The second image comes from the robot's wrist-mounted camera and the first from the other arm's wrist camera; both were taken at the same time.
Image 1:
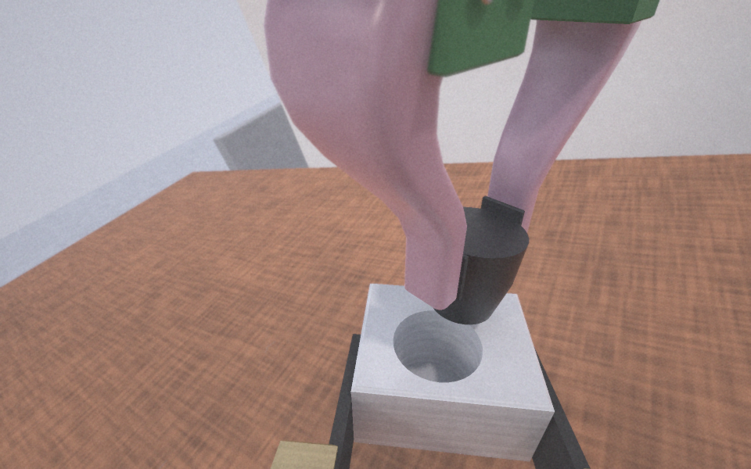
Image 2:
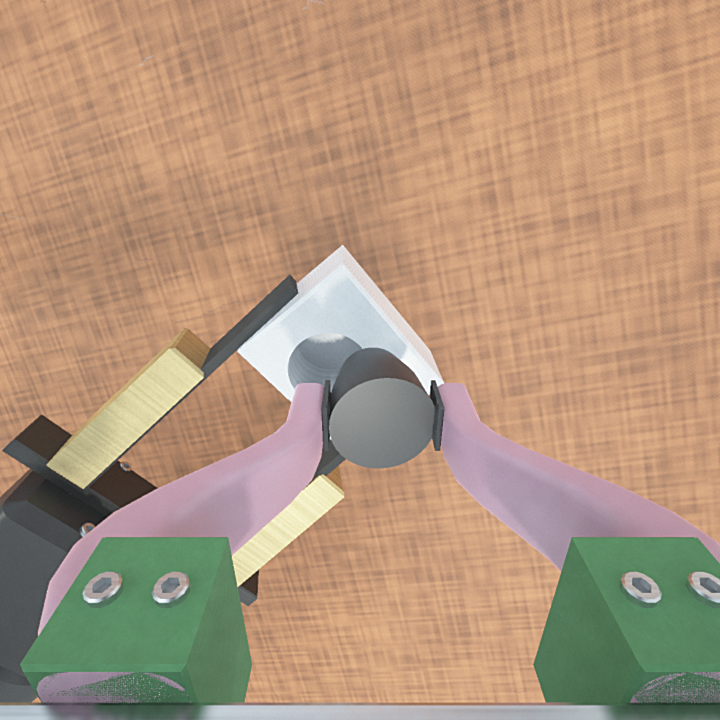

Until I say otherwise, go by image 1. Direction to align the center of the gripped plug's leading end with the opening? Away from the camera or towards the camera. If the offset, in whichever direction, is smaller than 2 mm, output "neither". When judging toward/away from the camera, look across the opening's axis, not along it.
Towards
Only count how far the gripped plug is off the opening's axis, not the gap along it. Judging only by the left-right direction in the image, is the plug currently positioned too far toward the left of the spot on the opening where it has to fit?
No
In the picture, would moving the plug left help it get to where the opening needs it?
Yes
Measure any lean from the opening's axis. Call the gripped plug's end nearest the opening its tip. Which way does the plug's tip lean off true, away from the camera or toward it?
Toward
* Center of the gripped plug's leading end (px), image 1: [461, 301]
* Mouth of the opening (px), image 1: [437, 342]
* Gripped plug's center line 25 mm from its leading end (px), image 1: [476, 232]
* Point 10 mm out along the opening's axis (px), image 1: [440, 319]
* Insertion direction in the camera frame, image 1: [0.00, 0.83, 0.56]
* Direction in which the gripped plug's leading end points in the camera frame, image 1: [-0.04, 0.85, 0.52]
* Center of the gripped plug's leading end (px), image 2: [371, 376]
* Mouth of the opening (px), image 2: [329, 371]
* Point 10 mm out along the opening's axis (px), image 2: [328, 386]
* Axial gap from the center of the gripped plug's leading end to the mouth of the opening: 6.7 mm
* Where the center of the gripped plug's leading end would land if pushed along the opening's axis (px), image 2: [369, 366]
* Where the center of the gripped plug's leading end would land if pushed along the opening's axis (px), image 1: [458, 317]
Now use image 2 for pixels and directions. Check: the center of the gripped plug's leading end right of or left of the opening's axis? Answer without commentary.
Right
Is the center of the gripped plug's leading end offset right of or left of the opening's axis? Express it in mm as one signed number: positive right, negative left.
12.8
